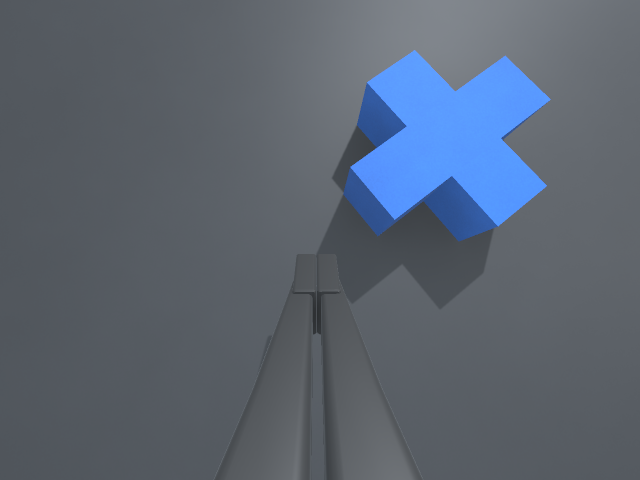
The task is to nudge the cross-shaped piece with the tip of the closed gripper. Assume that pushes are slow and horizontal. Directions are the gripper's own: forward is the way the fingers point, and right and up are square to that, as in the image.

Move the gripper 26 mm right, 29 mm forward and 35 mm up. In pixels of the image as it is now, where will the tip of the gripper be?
(377, 165)

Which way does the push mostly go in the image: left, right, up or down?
up

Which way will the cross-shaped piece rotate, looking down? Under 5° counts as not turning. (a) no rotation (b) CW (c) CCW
b
